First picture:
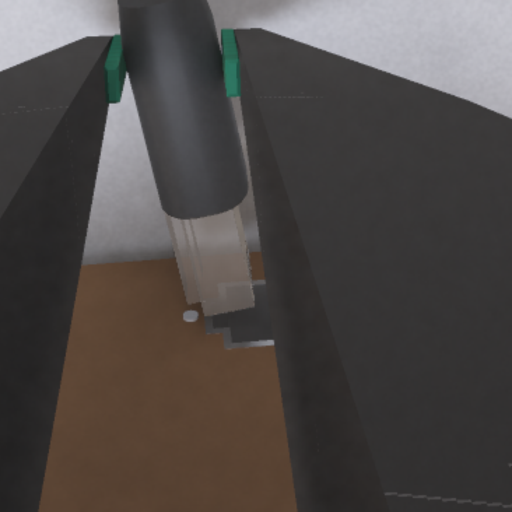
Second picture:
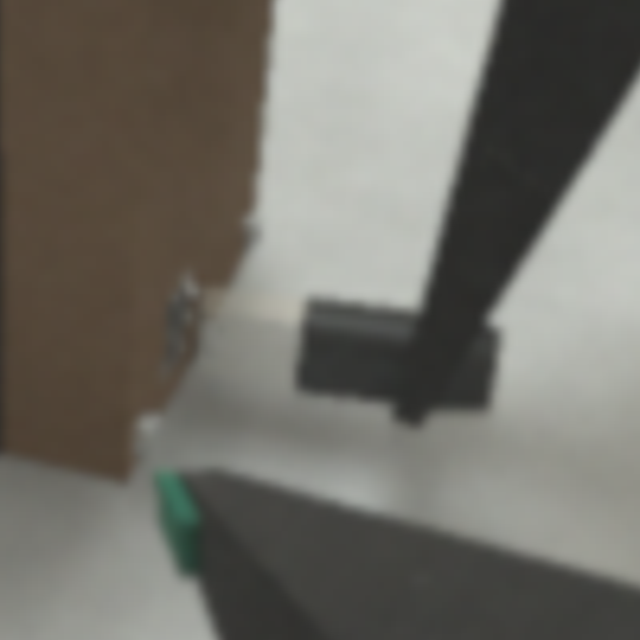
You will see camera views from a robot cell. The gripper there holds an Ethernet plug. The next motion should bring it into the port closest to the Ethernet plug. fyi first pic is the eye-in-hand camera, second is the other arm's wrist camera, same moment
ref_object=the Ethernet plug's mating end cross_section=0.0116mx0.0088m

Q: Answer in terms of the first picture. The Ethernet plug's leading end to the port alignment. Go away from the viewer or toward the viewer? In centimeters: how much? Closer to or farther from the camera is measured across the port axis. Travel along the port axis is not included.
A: Toward, 0.20 cm
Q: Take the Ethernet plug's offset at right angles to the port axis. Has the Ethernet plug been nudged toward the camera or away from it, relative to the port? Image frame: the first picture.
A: Away from it
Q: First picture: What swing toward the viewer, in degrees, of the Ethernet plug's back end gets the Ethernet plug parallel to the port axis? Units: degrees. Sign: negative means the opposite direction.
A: 0
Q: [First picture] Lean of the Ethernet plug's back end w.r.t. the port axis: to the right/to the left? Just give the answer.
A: Left
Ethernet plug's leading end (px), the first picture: (228, 286)
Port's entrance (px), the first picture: (255, 312)
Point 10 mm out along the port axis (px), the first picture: (253, 246)
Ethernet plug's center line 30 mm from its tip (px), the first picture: (180, 85)
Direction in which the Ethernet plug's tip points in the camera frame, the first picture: [0.19, 0.92, 0.33]
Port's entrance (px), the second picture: (175, 327)
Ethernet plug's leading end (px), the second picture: (199, 330)
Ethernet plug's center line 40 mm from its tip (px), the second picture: (471, 366)
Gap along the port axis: 0.28 cm
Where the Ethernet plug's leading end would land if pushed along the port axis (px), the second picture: (181, 326)
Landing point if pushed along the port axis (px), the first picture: (228, 304)
